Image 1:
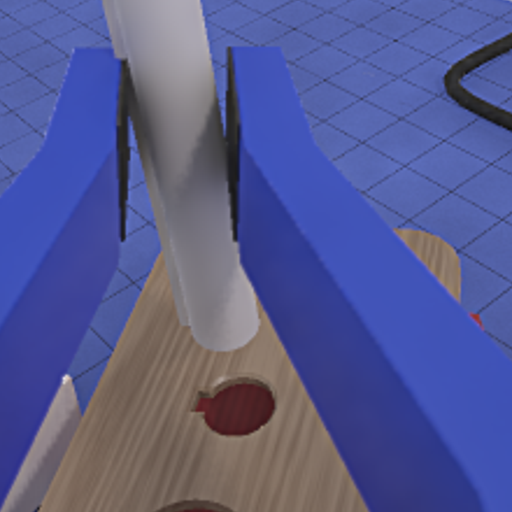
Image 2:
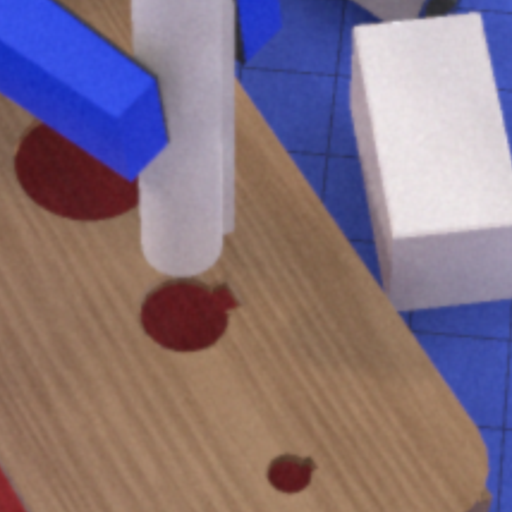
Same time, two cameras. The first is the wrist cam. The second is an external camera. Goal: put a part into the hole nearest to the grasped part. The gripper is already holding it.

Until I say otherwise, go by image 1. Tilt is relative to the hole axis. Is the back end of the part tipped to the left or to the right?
right
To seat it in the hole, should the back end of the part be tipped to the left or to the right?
left
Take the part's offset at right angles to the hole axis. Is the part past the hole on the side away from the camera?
No
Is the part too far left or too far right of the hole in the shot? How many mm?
Right, 1.7 mm
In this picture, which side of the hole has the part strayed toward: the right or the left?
It has strayed toward the right.
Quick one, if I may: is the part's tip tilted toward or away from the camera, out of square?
Away
